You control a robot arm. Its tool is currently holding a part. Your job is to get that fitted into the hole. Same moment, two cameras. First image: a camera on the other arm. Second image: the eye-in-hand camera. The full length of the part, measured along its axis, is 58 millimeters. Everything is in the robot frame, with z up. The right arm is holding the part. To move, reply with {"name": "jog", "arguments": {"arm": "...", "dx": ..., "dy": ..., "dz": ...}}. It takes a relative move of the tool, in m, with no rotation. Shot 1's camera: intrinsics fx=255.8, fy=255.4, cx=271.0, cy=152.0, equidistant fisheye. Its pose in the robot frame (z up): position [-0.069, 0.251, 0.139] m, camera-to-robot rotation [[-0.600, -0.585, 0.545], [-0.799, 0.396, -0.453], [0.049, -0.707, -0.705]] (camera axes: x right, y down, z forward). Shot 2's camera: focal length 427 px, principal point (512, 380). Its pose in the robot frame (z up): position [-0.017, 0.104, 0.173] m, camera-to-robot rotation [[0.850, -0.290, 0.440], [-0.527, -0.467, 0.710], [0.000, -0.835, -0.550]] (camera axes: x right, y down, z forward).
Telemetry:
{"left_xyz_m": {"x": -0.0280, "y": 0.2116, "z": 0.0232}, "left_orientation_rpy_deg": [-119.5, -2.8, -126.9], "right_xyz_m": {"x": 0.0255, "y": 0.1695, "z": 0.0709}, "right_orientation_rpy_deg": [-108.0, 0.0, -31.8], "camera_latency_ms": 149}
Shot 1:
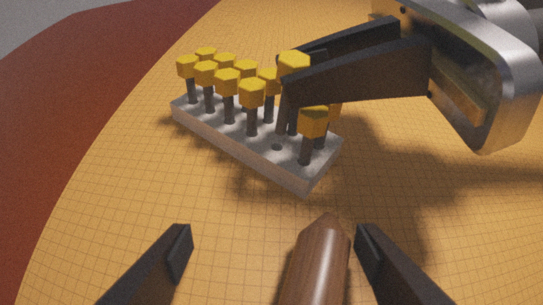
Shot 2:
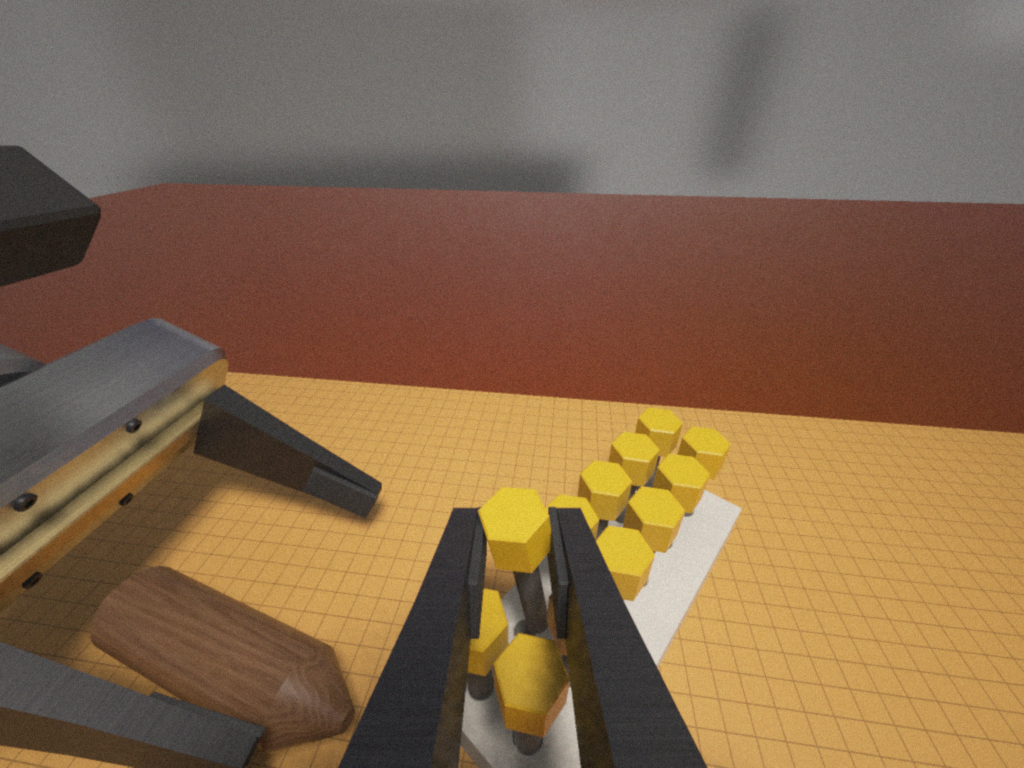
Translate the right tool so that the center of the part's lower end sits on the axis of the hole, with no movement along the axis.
{"name": "jog", "arguments": {"arm": "right", "dx": -0.0022, "dy": 0.0039, "dz": 0.0000}}
